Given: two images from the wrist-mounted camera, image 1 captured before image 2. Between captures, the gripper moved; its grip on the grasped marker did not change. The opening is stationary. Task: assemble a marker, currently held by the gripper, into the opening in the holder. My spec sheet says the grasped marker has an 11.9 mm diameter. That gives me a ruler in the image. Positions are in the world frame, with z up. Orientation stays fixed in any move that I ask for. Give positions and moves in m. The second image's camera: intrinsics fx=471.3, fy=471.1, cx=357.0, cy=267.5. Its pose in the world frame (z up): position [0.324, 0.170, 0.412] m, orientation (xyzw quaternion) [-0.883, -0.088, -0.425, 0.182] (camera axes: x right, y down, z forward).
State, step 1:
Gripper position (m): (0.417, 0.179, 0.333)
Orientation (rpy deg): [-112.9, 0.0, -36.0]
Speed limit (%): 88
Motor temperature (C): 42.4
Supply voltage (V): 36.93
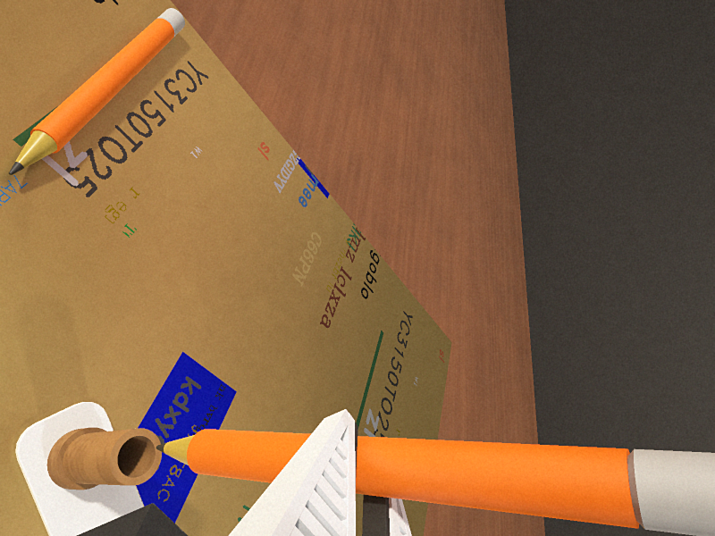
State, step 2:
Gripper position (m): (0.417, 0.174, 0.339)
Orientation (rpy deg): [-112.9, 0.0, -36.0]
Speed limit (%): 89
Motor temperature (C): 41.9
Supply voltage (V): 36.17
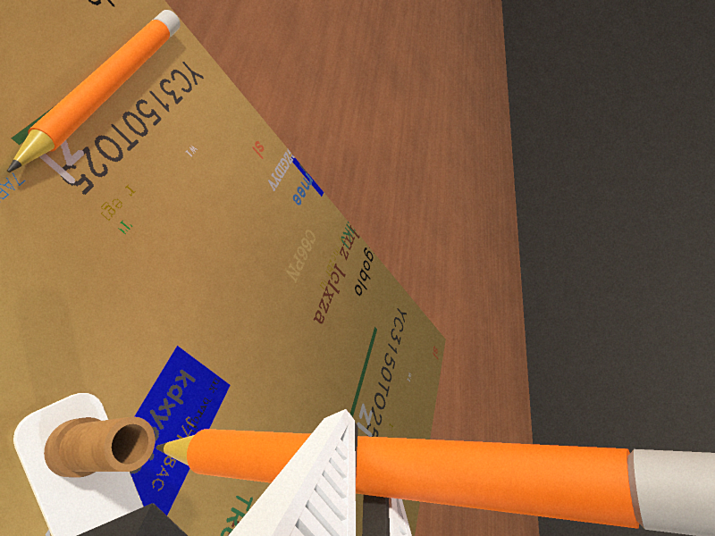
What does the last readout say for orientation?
[-112.9, 0.0, -36.0]

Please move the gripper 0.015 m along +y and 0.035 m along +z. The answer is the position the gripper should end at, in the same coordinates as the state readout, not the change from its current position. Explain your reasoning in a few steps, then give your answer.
Now at (0.417, 0.174, 0.339)
Move by (0.000, 0.015, 0.035)
x: 0.417 + 0.000 = 0.417
y: 0.174 + 0.015 = 0.189
z: 0.339 + 0.035 = 0.374
Final answer: (0.417, 0.189, 0.374)
